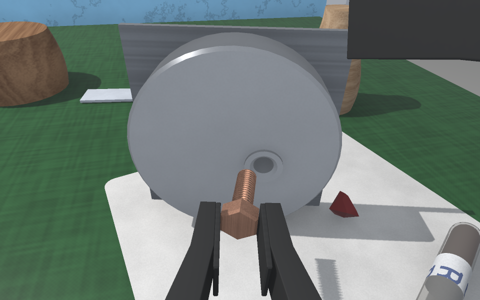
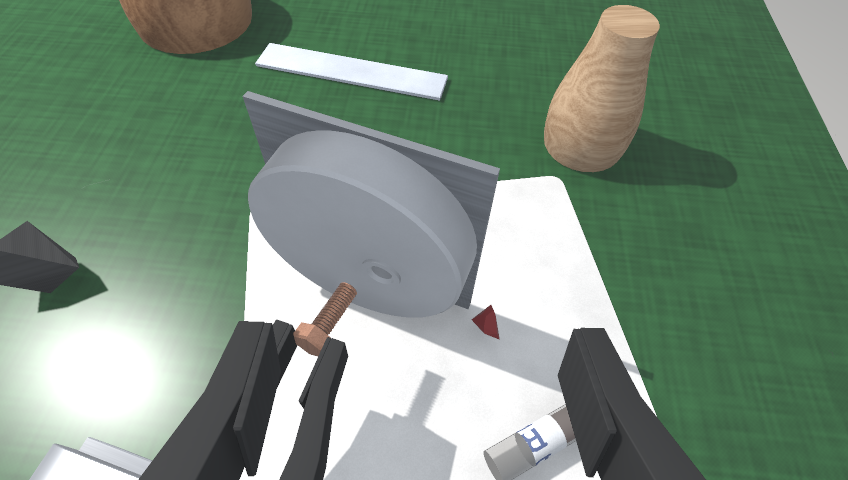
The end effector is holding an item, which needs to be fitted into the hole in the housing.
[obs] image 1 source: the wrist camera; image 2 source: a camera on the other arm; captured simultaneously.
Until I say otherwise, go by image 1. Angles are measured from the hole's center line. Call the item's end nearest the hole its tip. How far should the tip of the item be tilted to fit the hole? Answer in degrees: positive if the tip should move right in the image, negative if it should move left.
-4°
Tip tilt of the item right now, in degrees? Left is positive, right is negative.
-4°
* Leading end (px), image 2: (348, 288)
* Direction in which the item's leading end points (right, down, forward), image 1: [0.12, -0.51, 0.85]
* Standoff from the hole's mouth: 15.9 mm
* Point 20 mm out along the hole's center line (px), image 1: (264, 191)
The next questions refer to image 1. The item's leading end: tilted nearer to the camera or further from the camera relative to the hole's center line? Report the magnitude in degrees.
Further, 4°
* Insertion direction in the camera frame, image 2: [0.37, -0.76, 0.53]
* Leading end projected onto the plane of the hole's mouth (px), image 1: (247, 158)
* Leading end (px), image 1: (246, 176)
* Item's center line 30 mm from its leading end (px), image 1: (239, 217)
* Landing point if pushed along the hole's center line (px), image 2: (363, 263)
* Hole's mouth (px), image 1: (263, 167)
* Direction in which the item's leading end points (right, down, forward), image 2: [0.44, -0.70, 0.56]
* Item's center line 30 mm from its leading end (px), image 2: (314, 337)
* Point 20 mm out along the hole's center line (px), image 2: (363, 307)
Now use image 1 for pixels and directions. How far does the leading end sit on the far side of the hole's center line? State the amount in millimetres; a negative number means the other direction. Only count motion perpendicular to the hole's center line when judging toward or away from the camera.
-6.5
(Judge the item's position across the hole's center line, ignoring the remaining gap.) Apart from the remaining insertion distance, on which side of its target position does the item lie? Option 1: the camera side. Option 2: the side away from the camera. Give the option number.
1
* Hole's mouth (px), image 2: (380, 275)
